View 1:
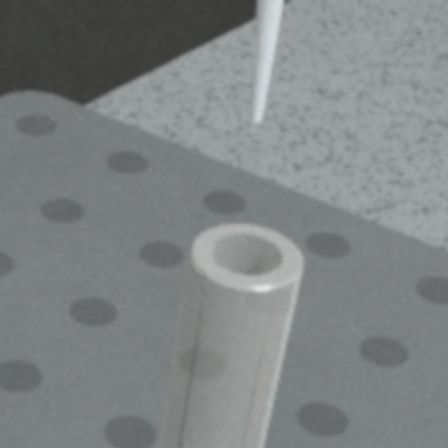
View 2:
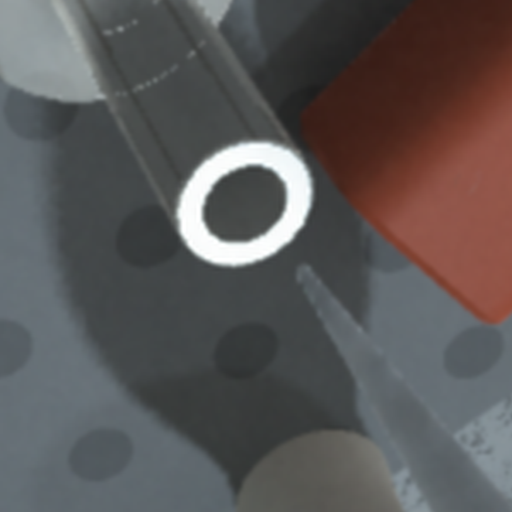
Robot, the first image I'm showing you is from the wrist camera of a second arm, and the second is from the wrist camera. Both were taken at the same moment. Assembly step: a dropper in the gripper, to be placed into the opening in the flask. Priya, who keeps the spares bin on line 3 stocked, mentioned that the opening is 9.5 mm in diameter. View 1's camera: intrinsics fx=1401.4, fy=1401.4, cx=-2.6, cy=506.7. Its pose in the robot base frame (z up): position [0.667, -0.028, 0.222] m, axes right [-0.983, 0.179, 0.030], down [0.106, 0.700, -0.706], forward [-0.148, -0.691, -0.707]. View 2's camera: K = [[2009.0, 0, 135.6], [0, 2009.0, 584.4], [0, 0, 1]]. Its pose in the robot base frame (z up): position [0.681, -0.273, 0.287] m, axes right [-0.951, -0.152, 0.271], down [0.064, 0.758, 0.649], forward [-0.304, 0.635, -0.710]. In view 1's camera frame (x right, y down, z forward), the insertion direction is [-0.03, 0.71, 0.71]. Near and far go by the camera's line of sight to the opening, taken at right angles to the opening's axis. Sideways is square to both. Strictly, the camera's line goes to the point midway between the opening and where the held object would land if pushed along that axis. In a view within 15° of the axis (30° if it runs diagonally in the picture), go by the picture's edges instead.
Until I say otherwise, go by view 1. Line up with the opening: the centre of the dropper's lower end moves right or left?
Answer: right
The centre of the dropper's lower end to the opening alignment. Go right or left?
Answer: right
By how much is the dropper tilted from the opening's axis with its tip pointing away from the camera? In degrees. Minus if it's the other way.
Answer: -4
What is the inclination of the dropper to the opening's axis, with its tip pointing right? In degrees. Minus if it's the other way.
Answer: 3
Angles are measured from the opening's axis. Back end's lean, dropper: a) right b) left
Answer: b
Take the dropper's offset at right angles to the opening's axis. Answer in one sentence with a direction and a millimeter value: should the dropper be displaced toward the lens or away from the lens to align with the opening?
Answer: It should be displaced 2.7 mm toward the lens.
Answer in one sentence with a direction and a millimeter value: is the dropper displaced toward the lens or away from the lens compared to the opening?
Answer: It is displaced 2.7 mm away from the lens.
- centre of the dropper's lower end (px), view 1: x=255, y=119
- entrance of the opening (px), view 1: x=246, y=254
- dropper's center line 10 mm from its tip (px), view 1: x=265, y=41
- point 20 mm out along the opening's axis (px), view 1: x=272, y=116
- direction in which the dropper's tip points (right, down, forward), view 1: [0.00, 0.76, 0.65]
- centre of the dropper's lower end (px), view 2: x=302, y=271
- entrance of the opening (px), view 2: x=245, y=204
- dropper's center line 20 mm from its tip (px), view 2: x=376, y=376
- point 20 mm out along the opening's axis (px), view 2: x=309, y=311
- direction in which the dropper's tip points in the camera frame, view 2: [-0.26, -0.59, 0.77]
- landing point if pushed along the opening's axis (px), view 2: x=244, y=177
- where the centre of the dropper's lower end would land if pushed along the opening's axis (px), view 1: x=234, y=240
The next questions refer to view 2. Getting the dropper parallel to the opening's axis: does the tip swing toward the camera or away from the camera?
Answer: toward
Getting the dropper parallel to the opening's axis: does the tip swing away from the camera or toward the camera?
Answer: toward
